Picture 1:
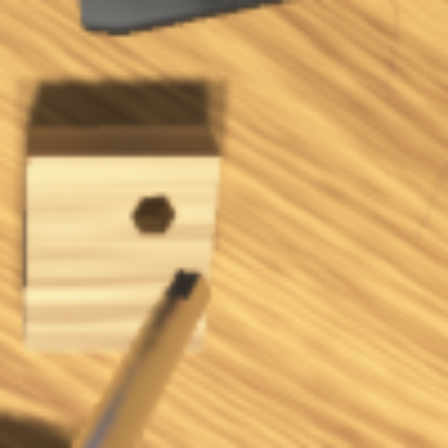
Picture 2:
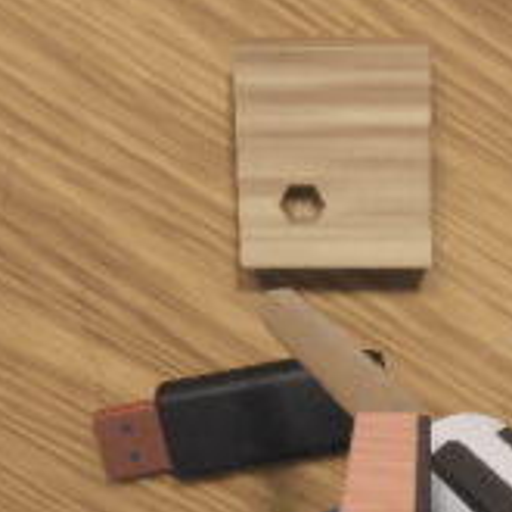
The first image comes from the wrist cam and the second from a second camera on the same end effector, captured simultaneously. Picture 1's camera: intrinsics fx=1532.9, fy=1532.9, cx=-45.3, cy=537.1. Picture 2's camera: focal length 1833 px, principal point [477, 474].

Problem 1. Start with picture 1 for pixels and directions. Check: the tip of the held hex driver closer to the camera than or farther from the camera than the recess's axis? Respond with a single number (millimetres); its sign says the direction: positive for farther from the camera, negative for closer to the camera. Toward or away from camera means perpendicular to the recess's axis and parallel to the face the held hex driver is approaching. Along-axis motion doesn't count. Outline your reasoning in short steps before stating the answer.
Picture 1: tip at [189, 289], recess at [153, 215]
Picture 2: tip at [279, 309], recess at [301, 205]
Let g be the gap along the axis, d the offset away from picture 1's camera, and s the offset to the right in picture 1
s ≈ 2.2 mm
In picture 1 it looks 11.3 mm out along the axis: 0.4 g + 0.91 d - 0.01 s = 11.3
In picture 2 it looks 14.9 mm out along the axis: 0.21 g - 0.74 d + 0.64 s = 14.9
Solving: g = 42.4 mm, d = -6.2 mm
So: -6.2
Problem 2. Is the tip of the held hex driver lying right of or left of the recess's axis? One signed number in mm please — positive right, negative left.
2.2
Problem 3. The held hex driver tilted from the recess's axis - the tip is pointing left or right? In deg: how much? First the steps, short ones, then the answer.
Tip at [189, 289]
30 mm back along its center line: [137, 386]
If it were straight, that would be at [218, 392]
The difference has a component of 76.7 px left
At about 7.99 px/mm, that's 76.7 / 7.99 = 9.6 mm
Its tail end leans asin(9.6 / 30) = 19° that way, so its tip points right
So: right, 19 degrees
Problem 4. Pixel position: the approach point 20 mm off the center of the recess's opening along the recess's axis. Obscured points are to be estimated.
[167, 265]
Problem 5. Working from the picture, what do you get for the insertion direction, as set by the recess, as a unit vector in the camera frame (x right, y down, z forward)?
[0.00, -0.57, 0.82]
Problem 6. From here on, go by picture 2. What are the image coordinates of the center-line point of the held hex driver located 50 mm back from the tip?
[383, 407]
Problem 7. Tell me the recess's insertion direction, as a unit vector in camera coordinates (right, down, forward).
[-0.01, -0.34, 0.94]
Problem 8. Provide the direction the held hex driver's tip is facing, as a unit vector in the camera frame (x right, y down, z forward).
[-0.35, -0.32, 0.88]
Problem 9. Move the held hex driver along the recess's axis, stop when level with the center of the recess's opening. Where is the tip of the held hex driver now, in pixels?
[301, 245]
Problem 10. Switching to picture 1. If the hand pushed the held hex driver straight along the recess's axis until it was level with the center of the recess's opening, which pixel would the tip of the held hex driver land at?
[157, 177]
